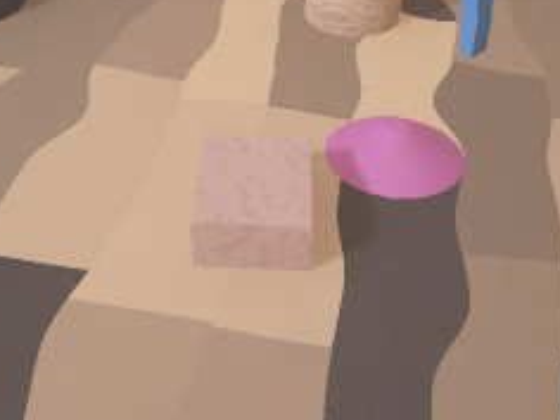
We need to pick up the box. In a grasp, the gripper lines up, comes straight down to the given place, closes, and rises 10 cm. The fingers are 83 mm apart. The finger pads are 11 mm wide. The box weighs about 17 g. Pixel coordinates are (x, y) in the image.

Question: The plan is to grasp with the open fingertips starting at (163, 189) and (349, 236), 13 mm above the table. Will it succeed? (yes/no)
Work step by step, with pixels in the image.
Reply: Way in: clear.
The fingers overlap it by 10 mm from their tips.
Width at the pads: 52 mm
Once gripped, the pads press on it about 20° from head-on.
Weight: about 17 g
Center of mass: (254, 199), 10 mm horizontally from the middle of where it's gripped
The pads can hold that.
Answer: yes
